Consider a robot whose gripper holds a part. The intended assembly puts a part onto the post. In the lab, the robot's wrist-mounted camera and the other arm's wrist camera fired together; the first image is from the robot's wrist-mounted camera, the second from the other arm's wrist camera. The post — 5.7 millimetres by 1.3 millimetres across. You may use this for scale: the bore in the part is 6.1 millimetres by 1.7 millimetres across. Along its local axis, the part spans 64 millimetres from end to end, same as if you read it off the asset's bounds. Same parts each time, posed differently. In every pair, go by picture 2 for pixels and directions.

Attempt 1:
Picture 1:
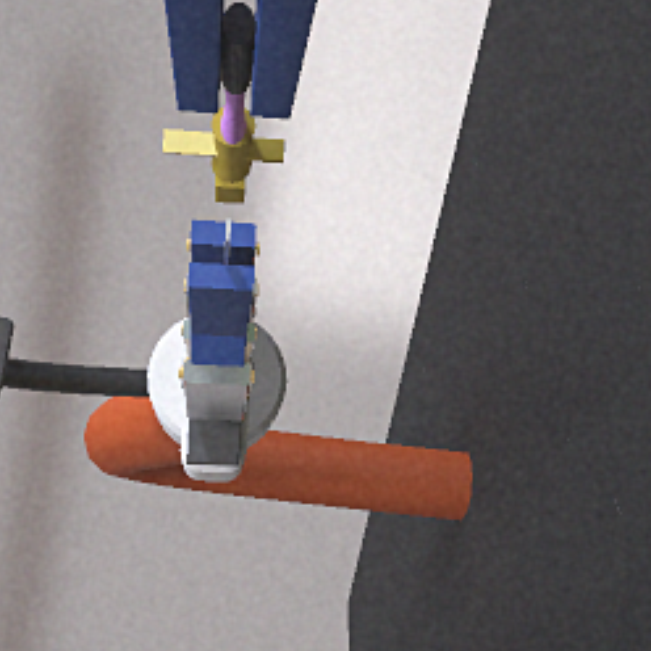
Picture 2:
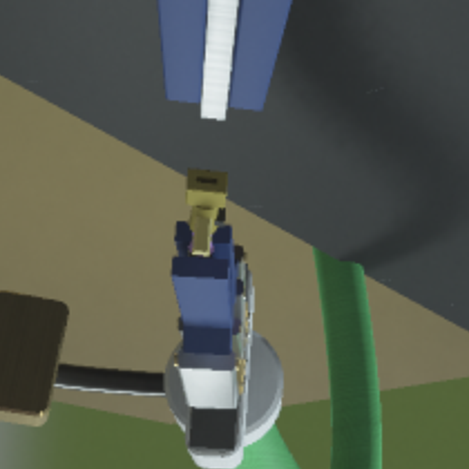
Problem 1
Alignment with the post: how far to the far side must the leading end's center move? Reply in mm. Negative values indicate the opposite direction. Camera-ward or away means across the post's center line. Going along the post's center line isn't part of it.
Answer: 0

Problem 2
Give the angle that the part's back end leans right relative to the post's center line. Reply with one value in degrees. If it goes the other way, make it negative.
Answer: 0

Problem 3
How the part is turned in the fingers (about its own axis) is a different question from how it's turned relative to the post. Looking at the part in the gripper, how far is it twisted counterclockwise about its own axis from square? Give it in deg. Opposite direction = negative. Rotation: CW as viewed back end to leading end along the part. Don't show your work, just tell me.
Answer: 0

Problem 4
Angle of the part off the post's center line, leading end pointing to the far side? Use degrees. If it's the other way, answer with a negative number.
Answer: 0

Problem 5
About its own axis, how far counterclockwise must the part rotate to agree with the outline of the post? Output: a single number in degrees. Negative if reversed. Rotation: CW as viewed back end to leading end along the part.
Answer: 0

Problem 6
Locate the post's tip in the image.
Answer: (213, 116)

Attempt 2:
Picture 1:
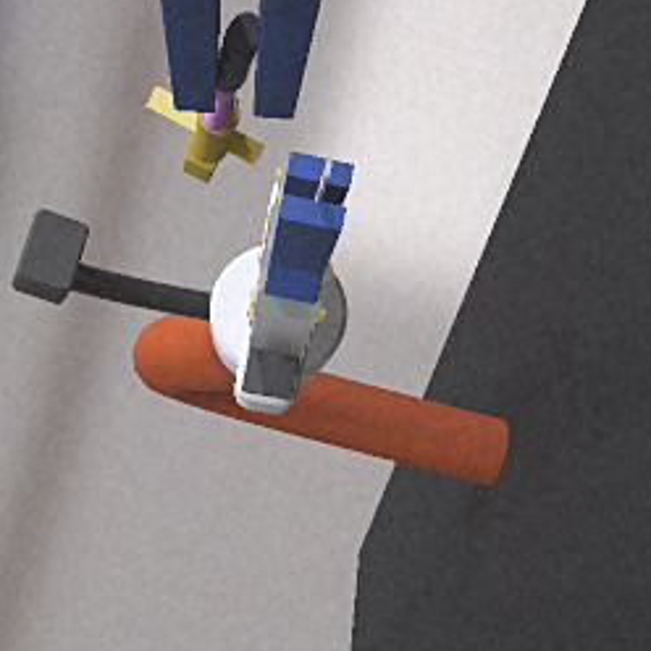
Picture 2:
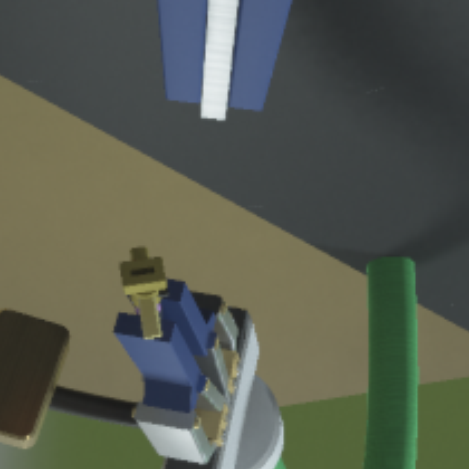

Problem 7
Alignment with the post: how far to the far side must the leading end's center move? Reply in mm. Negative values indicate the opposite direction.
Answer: 28

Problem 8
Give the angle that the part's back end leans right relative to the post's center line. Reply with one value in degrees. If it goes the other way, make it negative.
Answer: 0

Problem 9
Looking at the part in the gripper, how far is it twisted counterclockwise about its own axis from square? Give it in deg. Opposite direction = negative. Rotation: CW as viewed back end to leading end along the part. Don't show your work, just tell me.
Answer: -23

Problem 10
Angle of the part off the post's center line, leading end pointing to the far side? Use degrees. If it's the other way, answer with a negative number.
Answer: -7

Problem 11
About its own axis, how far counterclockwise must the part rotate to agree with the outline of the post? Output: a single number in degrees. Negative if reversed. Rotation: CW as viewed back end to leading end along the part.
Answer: 15

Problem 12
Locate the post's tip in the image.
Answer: (213, 116)
